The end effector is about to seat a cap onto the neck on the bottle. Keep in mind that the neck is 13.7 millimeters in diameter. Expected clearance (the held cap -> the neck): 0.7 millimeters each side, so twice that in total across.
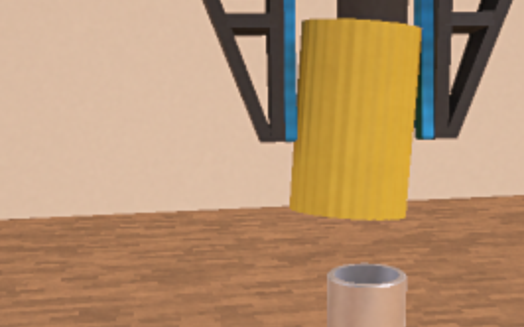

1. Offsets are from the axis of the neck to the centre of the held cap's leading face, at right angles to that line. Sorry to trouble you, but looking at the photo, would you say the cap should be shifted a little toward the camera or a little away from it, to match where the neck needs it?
away
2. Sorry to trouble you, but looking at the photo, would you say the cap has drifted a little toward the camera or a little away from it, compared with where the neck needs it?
toward
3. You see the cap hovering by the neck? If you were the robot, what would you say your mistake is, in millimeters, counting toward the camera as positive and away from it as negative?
+4 mm
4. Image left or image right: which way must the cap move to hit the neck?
Image right
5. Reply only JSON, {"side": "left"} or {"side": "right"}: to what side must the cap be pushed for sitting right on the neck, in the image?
{"side": "right"}
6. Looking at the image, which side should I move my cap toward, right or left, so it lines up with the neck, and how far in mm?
Right, 3 mm
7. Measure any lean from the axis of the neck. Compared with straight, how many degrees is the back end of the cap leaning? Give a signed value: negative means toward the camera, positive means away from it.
+6.6°
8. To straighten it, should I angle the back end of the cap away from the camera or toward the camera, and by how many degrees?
Toward the camera, 6.6 degrees
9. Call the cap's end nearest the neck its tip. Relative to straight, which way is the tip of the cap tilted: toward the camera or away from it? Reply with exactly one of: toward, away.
toward
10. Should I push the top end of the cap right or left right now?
Left
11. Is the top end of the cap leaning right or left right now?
Right
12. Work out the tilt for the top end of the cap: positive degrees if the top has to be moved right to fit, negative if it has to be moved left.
-3.7°
